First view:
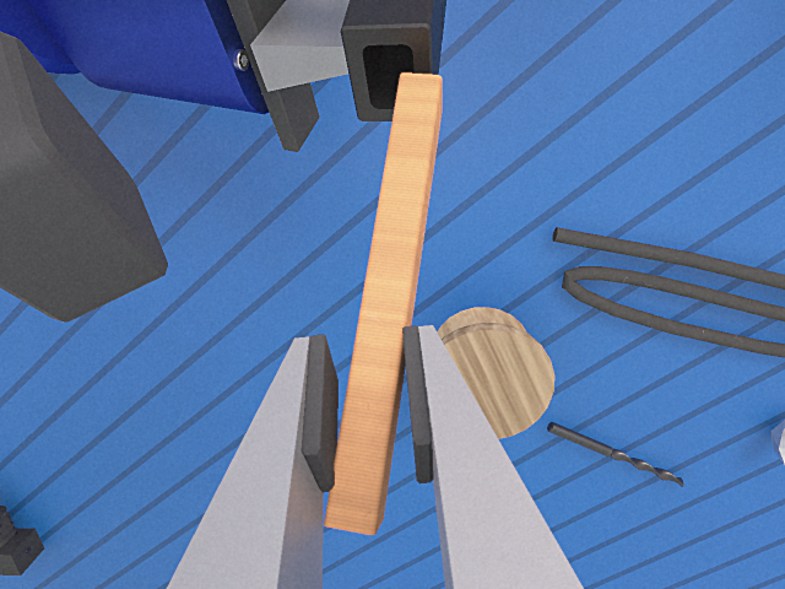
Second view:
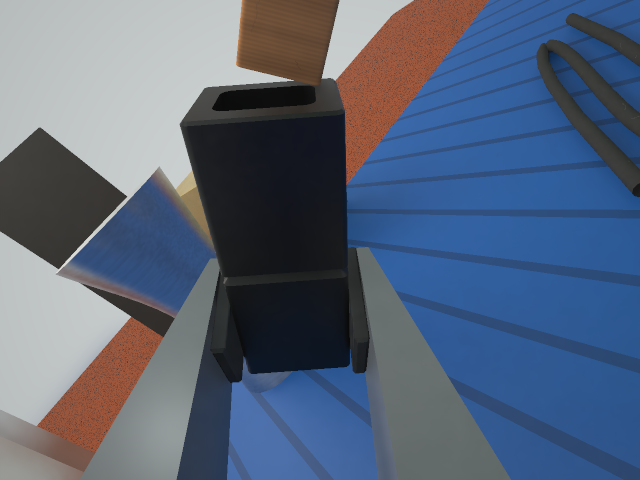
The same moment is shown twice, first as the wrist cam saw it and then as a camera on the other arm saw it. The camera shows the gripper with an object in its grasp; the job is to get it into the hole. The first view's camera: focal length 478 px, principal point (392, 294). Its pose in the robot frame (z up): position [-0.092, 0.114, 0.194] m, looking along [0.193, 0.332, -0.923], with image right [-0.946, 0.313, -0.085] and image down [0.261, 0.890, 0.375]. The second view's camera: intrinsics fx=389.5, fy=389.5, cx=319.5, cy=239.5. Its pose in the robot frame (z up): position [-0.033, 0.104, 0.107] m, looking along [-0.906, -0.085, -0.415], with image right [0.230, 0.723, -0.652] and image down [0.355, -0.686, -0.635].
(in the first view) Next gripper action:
Tilt the object's tail end 17° towards the camera, pivoting on its tip. Turn it 3° counterclockwise, as seen from its tail end. Move the object 6.0 mm left and 0.6 mm towards the camera. Then guide it straight in.

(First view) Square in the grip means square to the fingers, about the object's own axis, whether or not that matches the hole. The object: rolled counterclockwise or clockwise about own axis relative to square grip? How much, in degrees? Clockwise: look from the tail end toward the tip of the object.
4° counterclockwise
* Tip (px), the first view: (421, 95)
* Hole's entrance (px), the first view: (390, 79)
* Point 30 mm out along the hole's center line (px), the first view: (365, 209)
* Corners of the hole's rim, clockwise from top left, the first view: (360, 45), (412, 44), (416, 108), (371, 109)
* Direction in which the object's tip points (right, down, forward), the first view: [0.15, -0.96, 0.23]
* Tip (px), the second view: (280, 68)
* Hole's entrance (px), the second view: (265, 97)
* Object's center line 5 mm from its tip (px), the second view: (286, 28)
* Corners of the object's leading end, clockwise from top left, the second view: (243, 51), (320, 70), (320, 86), (234, 66)
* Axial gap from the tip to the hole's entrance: 2.1 mm
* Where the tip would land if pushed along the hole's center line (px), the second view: (282, 84)
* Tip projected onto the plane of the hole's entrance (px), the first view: (422, 88)

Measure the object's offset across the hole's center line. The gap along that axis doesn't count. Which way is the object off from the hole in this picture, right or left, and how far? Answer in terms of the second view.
Right, 2.4 mm
